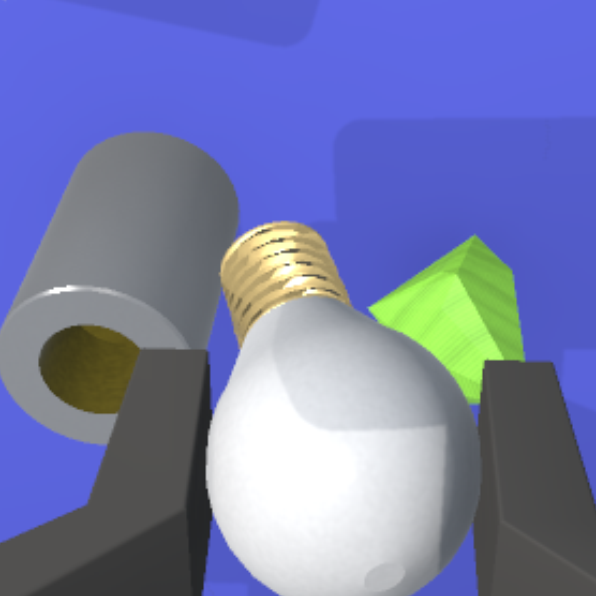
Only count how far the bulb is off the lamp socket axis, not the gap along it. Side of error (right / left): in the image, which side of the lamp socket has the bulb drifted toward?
Right
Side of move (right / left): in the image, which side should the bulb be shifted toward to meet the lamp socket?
Left
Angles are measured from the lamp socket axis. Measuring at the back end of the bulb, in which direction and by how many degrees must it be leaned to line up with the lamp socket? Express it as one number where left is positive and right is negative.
+21°
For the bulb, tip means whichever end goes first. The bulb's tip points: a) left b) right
a
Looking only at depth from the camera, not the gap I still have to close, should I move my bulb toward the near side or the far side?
Toward the far side.
